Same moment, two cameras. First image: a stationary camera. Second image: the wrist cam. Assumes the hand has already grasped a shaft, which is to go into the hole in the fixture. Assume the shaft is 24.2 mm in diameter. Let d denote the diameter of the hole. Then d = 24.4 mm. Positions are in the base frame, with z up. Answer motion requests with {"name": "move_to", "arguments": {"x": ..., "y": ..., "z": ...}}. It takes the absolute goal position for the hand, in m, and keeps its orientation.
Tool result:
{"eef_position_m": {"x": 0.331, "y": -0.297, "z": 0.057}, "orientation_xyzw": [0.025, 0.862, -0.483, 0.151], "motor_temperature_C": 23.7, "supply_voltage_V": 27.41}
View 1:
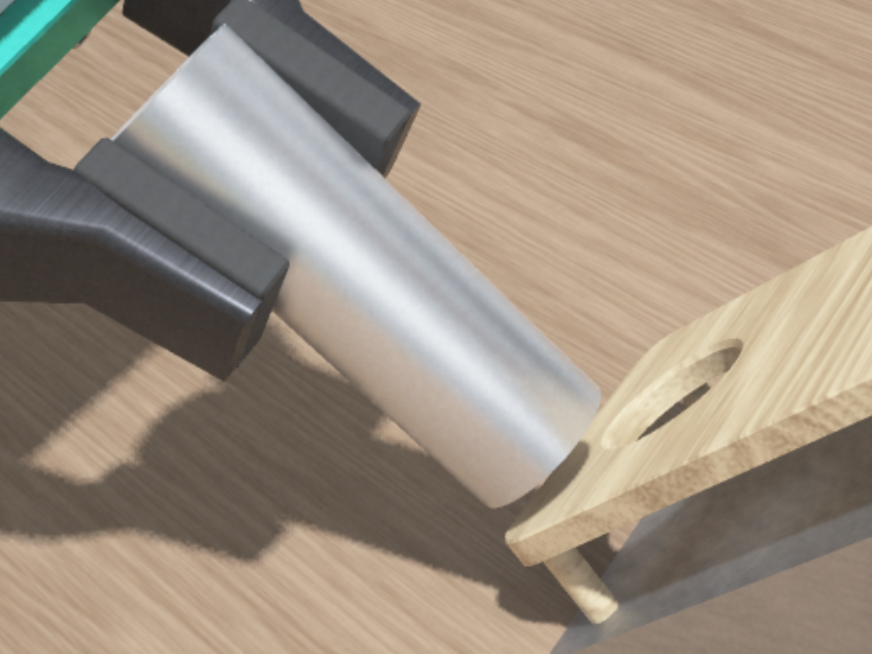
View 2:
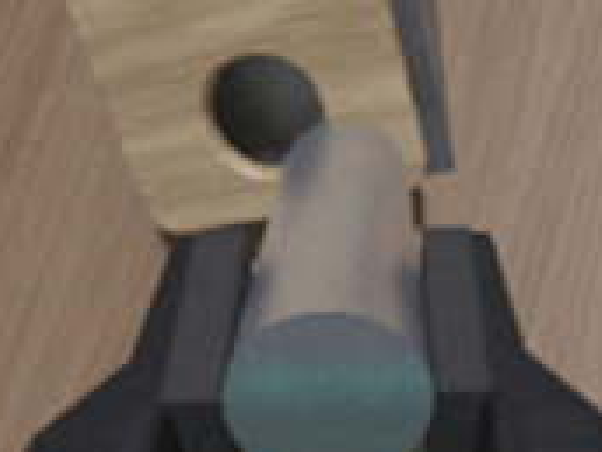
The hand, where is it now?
{"x": 0.331, "y": -0.297, "z": 0.057}
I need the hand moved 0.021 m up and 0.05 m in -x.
{"name": "move_to", "arguments": {"x": 0.281, "y": -0.297, "z": 0.078}}
